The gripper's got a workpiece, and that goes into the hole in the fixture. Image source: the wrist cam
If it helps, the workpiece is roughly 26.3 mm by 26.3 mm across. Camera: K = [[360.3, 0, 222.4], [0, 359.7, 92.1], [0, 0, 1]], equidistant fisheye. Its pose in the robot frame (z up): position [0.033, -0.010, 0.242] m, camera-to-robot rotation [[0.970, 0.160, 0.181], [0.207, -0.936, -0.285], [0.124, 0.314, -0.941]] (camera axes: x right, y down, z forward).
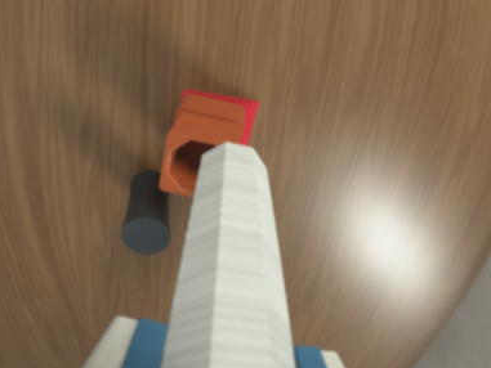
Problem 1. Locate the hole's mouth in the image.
(197, 168)

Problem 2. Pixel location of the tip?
(231, 172)

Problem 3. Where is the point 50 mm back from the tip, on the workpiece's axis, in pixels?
(229, 252)

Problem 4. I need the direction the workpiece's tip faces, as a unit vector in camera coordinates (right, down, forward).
[0.03, -0.27, 0.96]

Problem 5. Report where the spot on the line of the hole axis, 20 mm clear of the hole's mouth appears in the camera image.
(191, 189)

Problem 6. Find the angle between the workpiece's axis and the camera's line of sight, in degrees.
28.3 degrees

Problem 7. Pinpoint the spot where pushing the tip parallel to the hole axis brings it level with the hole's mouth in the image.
(234, 146)

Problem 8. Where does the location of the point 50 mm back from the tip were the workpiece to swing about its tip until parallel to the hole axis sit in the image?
(222, 252)

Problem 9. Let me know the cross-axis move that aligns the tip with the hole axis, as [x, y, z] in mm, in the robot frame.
[-14.6, -16.5, -3.0]

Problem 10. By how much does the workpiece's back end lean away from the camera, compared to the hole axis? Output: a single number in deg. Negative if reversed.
-0.7

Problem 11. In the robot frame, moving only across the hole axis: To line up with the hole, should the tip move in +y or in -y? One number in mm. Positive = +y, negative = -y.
-16.5

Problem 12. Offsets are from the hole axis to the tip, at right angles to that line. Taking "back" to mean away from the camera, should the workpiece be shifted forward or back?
back

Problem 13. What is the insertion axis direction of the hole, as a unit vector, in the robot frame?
[0.20, 0.00, -0.98]

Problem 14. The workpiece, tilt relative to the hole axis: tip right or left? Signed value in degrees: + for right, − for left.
-2.0

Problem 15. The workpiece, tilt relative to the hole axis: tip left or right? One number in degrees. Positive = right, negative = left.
-2.0
